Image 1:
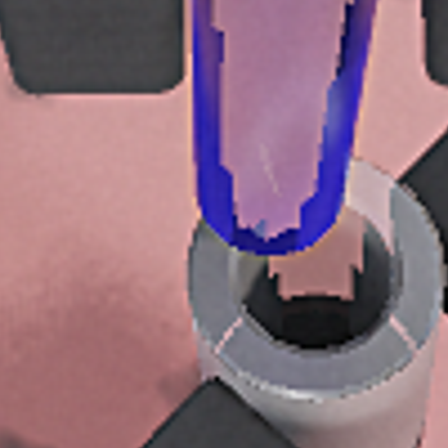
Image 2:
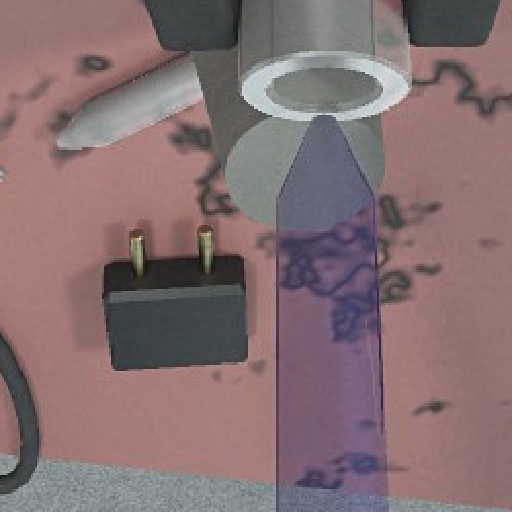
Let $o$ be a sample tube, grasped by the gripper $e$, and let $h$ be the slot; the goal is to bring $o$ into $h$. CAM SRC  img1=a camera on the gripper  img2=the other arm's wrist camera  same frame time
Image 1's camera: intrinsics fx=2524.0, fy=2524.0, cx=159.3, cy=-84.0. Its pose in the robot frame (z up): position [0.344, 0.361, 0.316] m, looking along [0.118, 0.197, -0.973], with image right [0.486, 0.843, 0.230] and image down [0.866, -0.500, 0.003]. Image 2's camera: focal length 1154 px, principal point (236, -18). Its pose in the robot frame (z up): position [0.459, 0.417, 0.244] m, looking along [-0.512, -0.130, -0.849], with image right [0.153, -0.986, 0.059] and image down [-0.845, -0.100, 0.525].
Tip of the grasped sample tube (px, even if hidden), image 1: (267, 221)
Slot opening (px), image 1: (315, 270)
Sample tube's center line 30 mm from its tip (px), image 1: (277, 72)
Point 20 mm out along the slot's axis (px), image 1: (313, 173)
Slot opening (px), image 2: (324, 91)
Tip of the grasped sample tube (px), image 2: (324, 119)
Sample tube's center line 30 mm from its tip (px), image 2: (330, 419)
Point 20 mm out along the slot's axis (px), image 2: (329, 288)
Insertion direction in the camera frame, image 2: [0.01, -0.88, 0.47]
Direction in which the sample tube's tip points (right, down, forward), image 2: [0.02, -0.85, 0.52]
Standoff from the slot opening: 1.3 mm
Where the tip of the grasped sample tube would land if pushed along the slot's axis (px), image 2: (323, 107)
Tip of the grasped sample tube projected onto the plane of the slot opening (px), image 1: (267, 227)

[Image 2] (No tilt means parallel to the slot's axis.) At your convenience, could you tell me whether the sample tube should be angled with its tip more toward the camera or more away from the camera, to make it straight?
Toward

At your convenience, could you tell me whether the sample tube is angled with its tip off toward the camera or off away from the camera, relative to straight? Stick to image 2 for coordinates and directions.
Away

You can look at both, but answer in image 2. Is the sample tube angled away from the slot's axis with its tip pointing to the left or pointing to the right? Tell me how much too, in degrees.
0 degrees

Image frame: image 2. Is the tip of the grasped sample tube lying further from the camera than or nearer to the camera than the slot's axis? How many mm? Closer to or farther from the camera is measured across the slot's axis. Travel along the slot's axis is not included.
Further, 4.5 mm

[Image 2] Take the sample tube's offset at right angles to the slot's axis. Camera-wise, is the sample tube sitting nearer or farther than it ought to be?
farther

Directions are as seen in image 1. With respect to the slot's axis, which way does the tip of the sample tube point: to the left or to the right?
Left

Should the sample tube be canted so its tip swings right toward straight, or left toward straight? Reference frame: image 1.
Right
